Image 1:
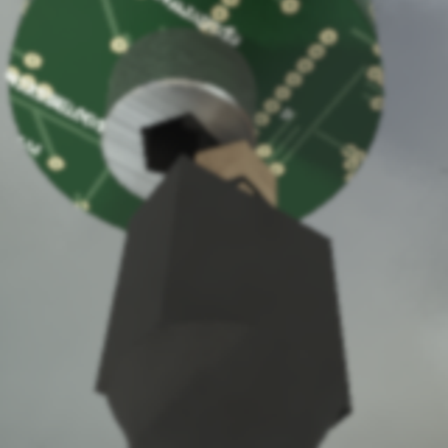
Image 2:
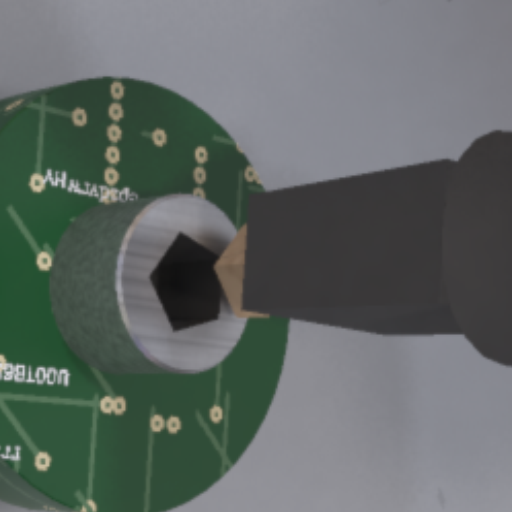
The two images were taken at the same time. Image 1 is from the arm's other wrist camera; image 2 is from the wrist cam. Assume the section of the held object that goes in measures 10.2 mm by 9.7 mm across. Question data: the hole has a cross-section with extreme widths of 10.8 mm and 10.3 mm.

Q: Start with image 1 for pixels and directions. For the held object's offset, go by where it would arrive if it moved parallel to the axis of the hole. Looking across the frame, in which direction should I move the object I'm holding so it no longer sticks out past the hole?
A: To the left.
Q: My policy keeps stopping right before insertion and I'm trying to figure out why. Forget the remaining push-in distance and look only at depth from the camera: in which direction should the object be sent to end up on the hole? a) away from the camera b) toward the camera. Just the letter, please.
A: b
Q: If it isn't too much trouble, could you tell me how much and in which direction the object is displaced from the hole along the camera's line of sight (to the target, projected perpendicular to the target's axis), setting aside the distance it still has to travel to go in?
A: 1.9 mm away from the camera
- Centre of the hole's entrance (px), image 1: [179, 148]
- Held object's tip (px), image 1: [232, 173]
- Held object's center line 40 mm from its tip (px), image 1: [223, 422]
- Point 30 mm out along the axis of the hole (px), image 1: [167, 322]
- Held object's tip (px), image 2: [248, 273]
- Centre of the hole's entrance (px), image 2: [189, 283]
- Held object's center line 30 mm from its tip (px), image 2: [461, 256]
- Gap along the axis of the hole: 2.0 mm
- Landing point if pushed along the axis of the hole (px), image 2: [236, 274]
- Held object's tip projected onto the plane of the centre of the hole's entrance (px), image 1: [232, 163]
